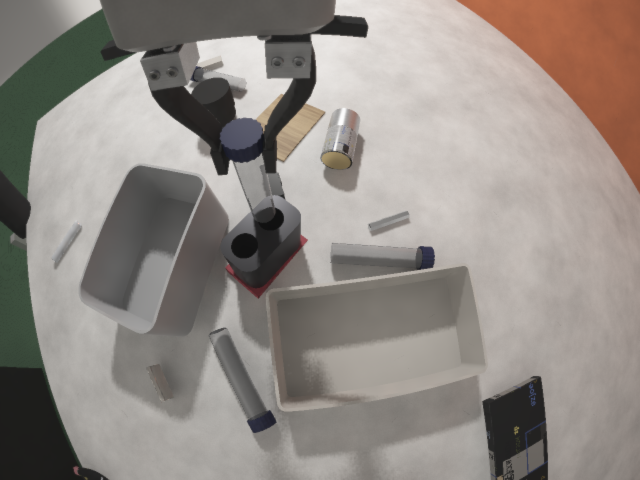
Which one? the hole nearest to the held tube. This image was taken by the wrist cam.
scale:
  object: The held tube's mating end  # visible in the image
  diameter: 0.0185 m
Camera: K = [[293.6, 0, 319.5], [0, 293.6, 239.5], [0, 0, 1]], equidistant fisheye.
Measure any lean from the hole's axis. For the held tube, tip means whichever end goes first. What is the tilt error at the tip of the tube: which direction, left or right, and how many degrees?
Right, 2.6°
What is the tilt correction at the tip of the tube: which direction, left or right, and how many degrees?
Left, 2.6°
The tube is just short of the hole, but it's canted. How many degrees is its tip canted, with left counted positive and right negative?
-2.6°
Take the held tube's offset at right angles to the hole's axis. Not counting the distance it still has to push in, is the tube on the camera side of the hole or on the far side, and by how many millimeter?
On the far side, 5 mm.
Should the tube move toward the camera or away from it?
toward
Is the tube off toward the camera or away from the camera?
away from the camera
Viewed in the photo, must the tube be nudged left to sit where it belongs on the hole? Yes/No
No
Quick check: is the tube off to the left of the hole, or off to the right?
It's off to the left.
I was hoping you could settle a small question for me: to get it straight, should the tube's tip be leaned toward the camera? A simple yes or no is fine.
Yes
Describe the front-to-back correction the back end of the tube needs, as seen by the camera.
Leaning away from the camera
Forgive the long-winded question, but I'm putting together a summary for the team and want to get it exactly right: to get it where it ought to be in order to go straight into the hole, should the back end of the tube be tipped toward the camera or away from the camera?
Away
